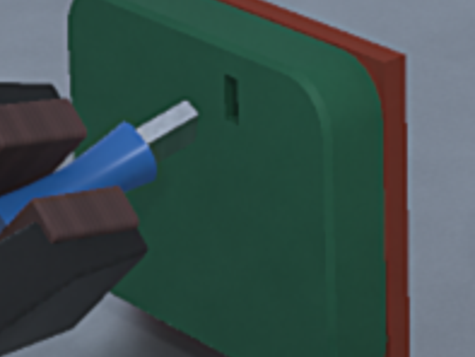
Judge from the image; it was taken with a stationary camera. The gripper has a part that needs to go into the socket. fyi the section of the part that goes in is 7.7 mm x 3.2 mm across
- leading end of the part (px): (191, 120)
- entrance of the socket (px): (231, 99)
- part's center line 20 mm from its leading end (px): (84, 183)
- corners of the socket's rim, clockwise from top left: (223, 73), (237, 79), (238, 125), (225, 119)
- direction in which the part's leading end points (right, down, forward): [0.77, -0.42, 0.48]
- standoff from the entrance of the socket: 10.9 mm
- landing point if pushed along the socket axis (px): (245, 101)
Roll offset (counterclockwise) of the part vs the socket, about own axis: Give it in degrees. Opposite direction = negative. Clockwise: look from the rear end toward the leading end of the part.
-30
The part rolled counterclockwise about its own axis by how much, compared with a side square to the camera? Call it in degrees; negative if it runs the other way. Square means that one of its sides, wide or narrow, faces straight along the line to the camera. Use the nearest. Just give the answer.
27
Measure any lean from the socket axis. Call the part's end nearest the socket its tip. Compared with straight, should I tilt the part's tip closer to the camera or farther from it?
Farther from the camera.
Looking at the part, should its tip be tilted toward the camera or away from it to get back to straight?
away
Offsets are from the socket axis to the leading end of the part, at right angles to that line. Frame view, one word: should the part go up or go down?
up
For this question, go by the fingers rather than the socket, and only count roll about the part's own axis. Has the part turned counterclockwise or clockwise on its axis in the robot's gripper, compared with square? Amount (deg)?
counterclockwise, 7 degrees
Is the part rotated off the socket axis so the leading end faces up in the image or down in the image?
up
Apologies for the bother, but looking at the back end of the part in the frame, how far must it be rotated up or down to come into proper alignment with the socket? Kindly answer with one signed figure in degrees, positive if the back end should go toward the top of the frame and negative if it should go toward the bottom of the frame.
+11°
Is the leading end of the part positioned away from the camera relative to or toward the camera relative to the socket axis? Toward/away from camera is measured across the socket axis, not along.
toward
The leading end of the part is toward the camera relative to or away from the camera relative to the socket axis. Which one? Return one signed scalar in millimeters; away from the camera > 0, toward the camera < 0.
-3.4
